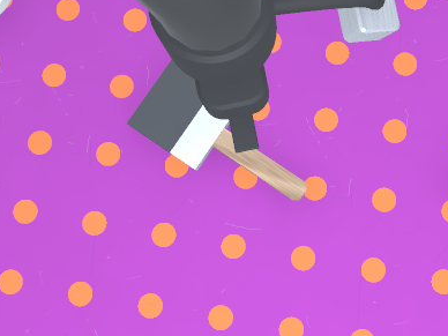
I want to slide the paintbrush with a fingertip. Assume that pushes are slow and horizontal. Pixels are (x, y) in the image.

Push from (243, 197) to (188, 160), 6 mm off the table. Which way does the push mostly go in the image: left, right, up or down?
left

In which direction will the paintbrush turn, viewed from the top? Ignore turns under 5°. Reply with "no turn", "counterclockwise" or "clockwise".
clockwise
